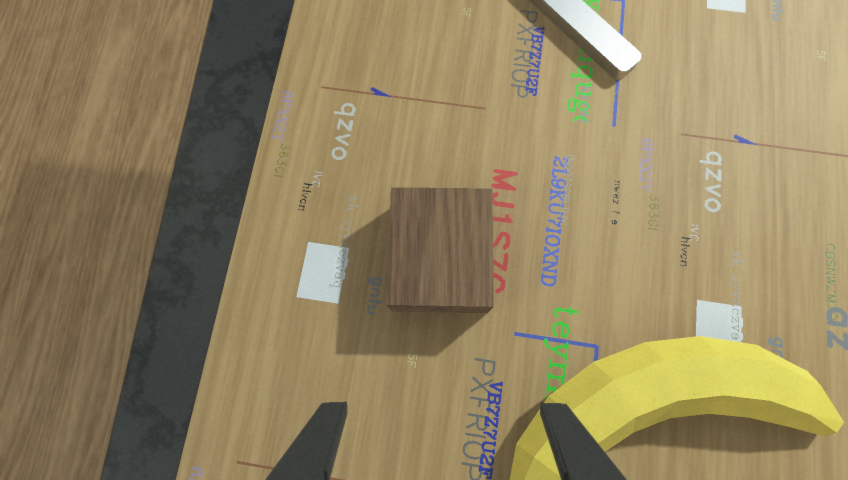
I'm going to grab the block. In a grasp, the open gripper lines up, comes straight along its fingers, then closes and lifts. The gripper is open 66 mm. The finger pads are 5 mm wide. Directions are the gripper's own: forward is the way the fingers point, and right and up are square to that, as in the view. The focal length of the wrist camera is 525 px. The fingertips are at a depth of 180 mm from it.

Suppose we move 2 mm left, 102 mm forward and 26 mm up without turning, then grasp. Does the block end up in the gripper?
Yes.
